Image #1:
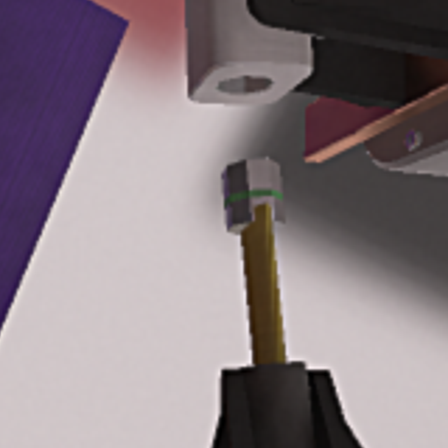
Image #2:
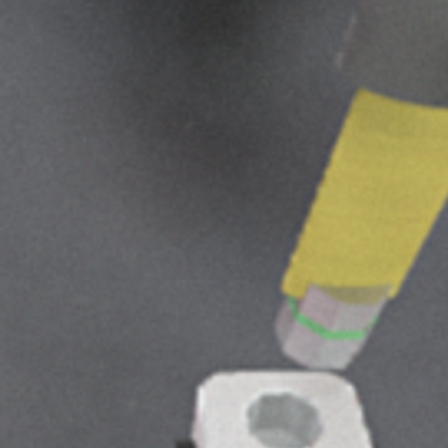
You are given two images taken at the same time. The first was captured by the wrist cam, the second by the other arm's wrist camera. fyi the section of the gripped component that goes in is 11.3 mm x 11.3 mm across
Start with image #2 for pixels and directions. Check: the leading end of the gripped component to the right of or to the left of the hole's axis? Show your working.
Tip at [315, 340], hole at [283, 419]
Gap along the axis ≈ 18.1 mm
Pushed straight in, it lands at [294, 418]
Its miss has a component of 10.1 px right
Scale that way ≈ 6.56 px/mm
Offset = 10.1 / 6.56 = 1.5 mm
Answer: right
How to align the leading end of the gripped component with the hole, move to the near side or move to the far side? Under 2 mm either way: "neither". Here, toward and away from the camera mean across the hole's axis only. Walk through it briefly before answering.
Image #2: tip at [315, 340], hole at [283, 419]
Image #1: tip at [249, 167], hole at [244, 86]
Let g be the gap along the axis, d the offset away from image #2's camera, and s the offset to the right in image #2
s ≈ 1.5 mm
In image #2 it looks 12.0 mm out along the axis: 0.63 g + 0.77 d - 0.01 s = 12.0
In image #1 it looks 16.6 mm out along the axis: 0.95 g - 0.21 d - 0.24 s = 16.6
Solving: g = 18.0 mm, d = 0.8 mm
Answer: neither
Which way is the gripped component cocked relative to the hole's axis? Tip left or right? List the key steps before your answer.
Tip at [315, 340]
30 mm back along its center line: [395, 167]
If it were straight, that would be at [364, 163]
The difference has a component of 31.4 px right
At about 9.01 px/mm, that's 31.4 / 9.01 = 3.5 mm
Its back end leans asin(3.5 / 30) = 7° that way, so its tip points left
Answer: left
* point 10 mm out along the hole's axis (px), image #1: [246, 132]
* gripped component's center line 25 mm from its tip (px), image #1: [261, 283]
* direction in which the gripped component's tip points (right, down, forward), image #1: [-0.06, -0.98, 0.18]
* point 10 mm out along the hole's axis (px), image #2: [294, 378]
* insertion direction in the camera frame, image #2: [0.00, 0.68, 0.73]
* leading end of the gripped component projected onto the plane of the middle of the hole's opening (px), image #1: [246, 83]
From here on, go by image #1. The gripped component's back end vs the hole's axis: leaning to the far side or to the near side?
near side
